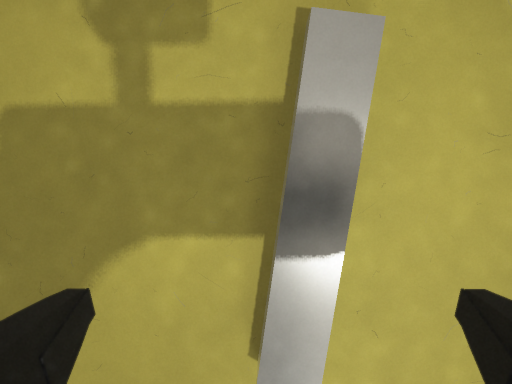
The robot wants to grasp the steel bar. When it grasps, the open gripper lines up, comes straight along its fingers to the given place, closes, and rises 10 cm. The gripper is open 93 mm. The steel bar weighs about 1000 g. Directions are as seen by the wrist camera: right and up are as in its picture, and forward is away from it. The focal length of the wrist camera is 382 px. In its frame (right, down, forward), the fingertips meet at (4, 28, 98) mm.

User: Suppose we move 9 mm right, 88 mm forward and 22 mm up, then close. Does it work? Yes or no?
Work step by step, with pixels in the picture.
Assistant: Open fingertips: (186, 205) and (378, 204)
Their height above the table: 13 mm
Way in: clear.
The fingers overlap it by 11 mm from their tips.
Width at the pads: 32 mm
Once gripped, the pads press on it about 5° from head-on.
Weight: about 1000 g
Center of mass: (313, 211)
The pads can hold that.
Answer: Yes

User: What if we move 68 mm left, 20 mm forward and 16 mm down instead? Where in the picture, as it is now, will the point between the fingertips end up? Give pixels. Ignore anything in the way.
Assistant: (48, 335)

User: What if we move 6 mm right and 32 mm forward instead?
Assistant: (285, 274)

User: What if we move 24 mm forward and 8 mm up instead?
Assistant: (268, 255)

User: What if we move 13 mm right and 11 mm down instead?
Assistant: (323, 346)

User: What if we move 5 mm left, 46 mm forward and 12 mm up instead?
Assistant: (254, 234)

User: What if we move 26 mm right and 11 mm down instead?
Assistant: (374, 346)

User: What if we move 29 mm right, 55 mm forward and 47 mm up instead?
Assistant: (340, 144)

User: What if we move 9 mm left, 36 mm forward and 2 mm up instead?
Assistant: (243, 266)
